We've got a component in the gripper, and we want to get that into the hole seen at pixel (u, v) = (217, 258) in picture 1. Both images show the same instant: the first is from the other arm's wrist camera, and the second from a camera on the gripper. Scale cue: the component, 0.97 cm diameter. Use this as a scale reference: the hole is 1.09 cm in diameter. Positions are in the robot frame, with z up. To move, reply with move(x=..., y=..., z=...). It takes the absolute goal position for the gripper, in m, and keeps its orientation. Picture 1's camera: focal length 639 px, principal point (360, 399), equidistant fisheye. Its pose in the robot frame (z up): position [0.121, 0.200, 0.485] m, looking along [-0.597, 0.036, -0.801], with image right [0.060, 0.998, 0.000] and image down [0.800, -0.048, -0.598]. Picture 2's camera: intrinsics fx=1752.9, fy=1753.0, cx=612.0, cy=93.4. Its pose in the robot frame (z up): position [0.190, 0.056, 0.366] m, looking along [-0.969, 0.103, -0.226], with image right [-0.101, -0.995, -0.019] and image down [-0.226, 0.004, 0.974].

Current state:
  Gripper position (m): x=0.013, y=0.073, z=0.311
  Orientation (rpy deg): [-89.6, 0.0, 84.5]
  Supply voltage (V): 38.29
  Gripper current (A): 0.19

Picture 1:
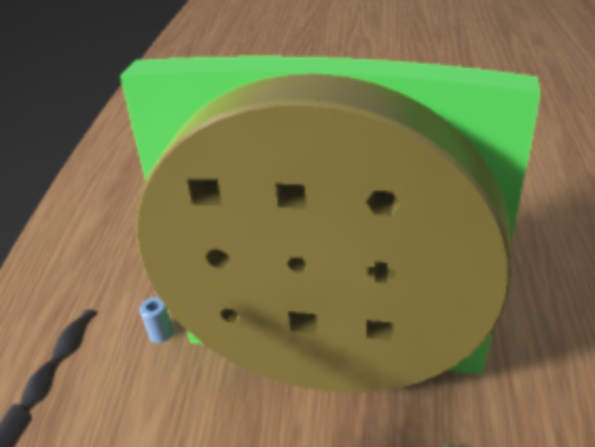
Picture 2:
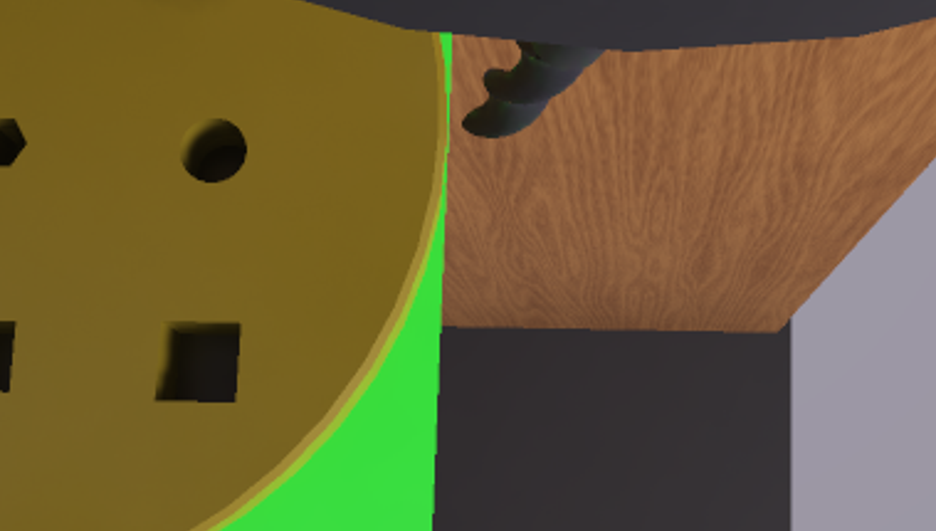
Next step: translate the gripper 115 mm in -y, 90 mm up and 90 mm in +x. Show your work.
Now at x=0.013, y=0.073, z=0.311
Move by x=0.090, y=-0.115, z=0.090
x: 0.013 + 0.090 = 0.103
y: 0.073 - 0.115 = -0.042
z: 0.311 + 0.090 = 0.401
Answer: move(x=0.103, y=-0.042, z=0.401)
